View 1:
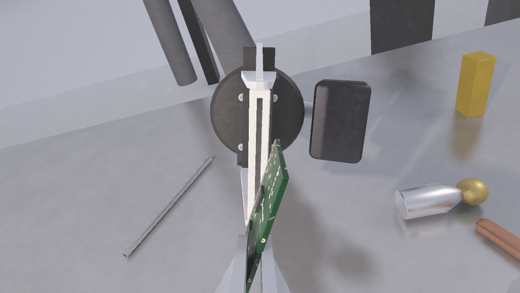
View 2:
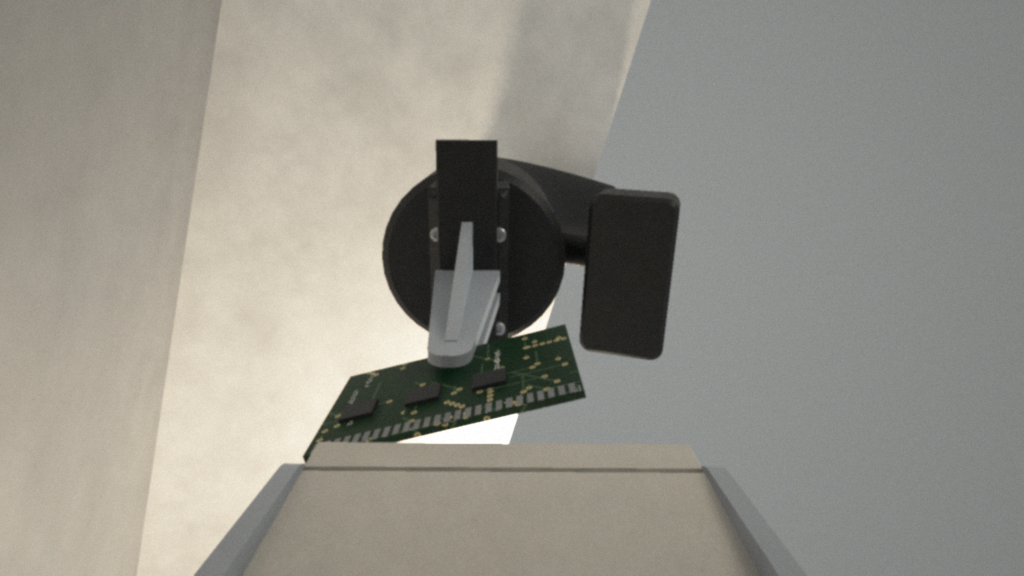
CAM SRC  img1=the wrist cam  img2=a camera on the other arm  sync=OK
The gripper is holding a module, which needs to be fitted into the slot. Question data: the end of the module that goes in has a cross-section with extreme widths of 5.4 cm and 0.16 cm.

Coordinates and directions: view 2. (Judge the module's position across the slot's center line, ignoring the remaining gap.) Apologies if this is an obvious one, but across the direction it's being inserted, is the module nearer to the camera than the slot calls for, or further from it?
further
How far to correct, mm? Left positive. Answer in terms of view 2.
-11.3 mm
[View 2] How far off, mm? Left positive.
11.3 mm
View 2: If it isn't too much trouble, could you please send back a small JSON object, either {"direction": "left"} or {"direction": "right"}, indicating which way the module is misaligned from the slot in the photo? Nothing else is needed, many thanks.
{"direction": "left"}
